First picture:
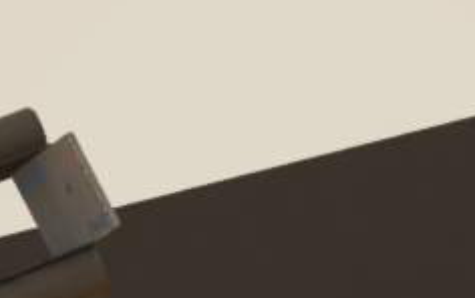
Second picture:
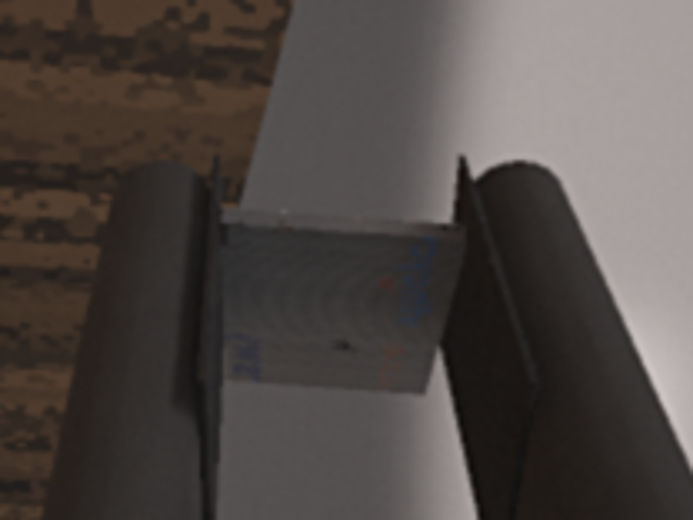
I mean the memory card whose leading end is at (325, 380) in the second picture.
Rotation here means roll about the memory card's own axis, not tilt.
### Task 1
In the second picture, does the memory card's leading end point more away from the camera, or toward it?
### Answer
Away
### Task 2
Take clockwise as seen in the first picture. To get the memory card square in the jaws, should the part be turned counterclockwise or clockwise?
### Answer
Clockwise
